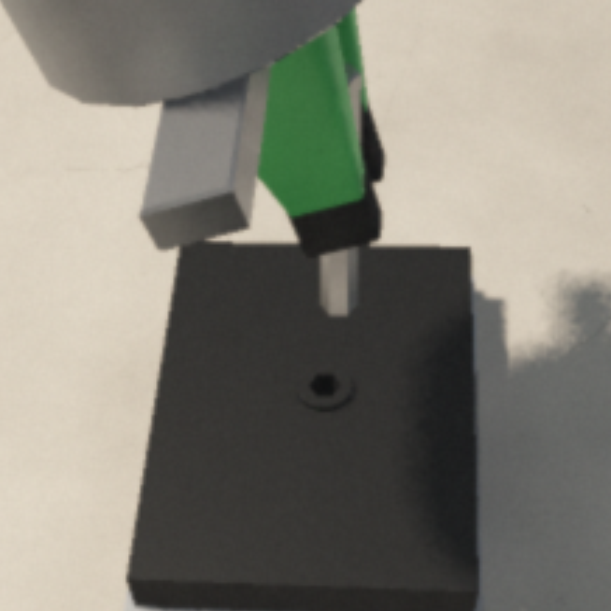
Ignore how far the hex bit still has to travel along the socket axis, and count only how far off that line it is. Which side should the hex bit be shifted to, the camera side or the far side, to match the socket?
The far side, 7.2 mm.
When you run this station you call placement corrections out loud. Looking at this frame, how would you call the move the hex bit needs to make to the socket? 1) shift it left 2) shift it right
1
